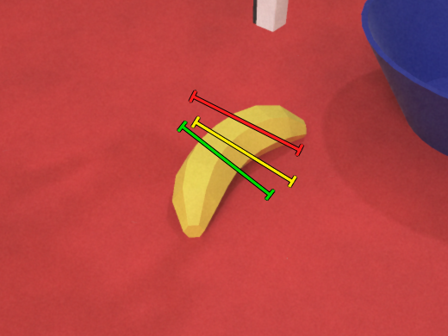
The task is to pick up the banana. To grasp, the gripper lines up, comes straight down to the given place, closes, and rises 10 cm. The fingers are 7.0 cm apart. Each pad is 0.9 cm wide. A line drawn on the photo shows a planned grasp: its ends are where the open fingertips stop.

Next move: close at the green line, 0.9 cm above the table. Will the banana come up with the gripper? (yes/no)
yes
